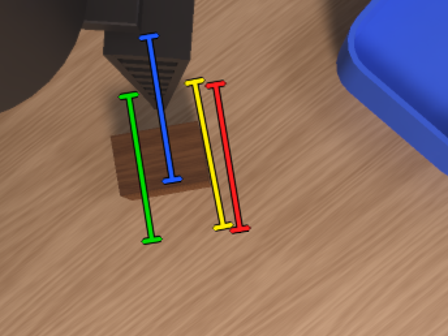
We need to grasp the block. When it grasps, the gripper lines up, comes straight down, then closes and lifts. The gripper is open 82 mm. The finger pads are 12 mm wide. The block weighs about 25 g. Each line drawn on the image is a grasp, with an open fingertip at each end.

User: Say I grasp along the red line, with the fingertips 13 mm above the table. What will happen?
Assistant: The fingers miss it, and close on air.
